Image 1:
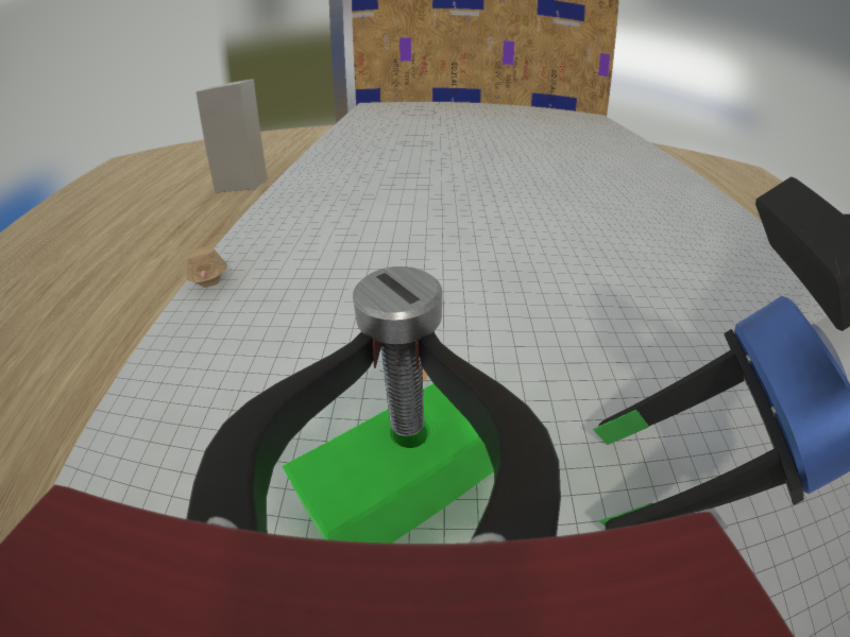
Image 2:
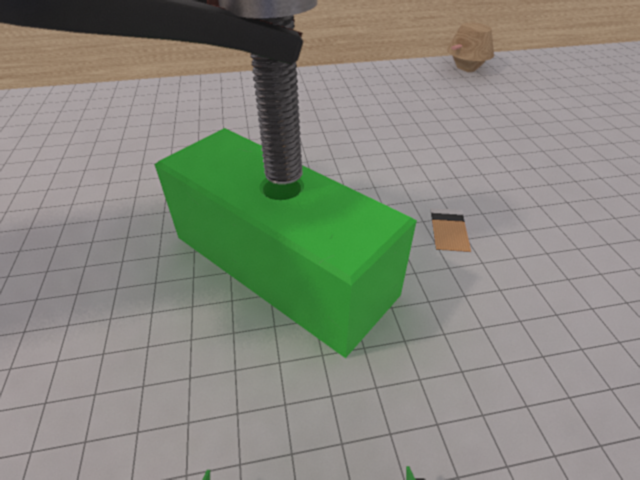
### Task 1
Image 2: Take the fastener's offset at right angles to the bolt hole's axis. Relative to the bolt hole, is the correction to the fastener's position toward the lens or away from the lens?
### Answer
Toward the lens
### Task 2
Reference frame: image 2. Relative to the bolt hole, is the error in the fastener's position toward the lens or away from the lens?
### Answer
Away from the lens
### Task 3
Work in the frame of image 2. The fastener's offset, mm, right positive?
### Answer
1.2 mm
